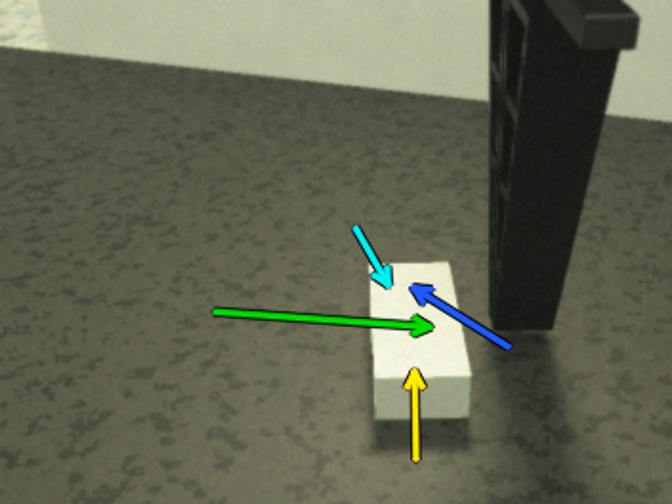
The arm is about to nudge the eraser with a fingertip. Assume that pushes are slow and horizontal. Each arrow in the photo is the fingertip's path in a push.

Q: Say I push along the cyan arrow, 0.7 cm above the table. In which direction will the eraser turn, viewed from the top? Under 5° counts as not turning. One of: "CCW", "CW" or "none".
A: none
